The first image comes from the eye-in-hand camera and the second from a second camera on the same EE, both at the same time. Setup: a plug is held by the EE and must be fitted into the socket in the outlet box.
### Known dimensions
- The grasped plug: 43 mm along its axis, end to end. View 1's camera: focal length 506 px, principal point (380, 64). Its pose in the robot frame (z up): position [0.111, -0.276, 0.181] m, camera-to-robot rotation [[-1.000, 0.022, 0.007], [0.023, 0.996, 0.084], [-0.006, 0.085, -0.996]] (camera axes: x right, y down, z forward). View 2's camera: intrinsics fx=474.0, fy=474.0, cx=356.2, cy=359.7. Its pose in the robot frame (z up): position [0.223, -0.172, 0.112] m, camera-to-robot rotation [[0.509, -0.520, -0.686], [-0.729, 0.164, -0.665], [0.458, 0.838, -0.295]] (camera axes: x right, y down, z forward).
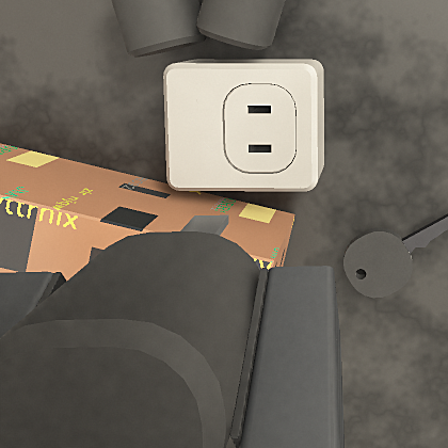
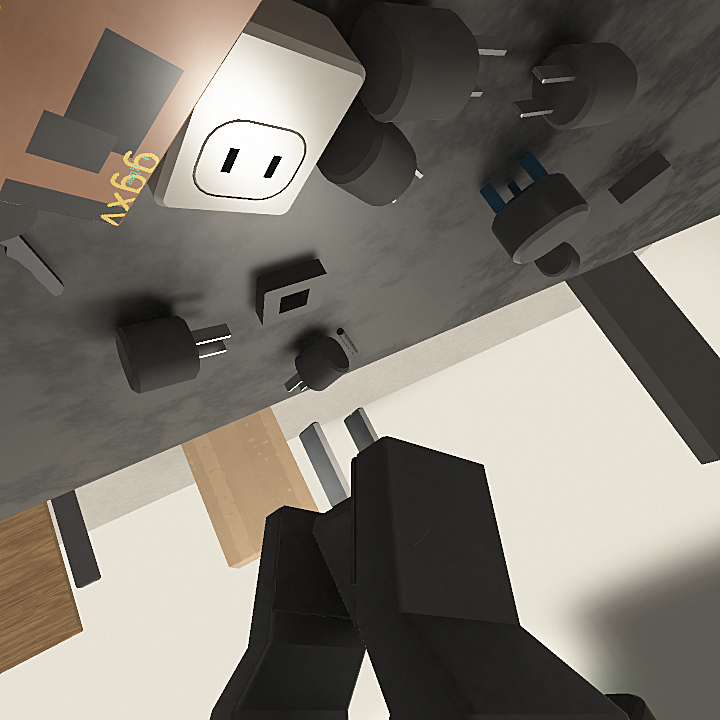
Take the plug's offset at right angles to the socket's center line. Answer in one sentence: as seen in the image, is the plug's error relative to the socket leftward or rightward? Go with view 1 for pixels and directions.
Its error is rightward.
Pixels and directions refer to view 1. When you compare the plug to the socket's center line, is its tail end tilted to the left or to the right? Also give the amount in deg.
right, 1.4 degrees
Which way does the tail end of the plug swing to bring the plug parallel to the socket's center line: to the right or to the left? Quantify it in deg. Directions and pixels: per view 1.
left, 1.4 degrees
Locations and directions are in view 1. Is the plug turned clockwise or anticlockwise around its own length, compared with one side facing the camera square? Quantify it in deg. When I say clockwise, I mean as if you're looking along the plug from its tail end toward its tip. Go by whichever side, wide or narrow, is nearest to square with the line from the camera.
anticlockwise, 35.5 degrees
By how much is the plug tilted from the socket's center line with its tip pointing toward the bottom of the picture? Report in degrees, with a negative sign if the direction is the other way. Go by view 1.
0.3
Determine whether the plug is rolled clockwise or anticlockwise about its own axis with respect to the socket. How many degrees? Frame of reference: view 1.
anticlockwise, 0.9 degrees
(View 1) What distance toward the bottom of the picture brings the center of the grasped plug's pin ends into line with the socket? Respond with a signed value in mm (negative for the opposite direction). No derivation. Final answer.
-8.3
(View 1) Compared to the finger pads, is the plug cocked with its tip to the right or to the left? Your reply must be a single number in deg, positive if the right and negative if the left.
0.0
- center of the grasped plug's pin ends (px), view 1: (213, 251)
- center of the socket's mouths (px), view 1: (259, 129)
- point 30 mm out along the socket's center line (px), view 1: (231, 153)
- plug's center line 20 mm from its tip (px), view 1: (171, 312)
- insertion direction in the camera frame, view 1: [0.01, -0.08, 1.00]
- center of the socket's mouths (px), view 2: (252, 164)
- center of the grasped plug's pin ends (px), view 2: (331, 420)
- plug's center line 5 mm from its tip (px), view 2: (341, 440)
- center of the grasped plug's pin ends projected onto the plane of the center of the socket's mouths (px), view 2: (212, 185)
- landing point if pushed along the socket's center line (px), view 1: (285, 154)
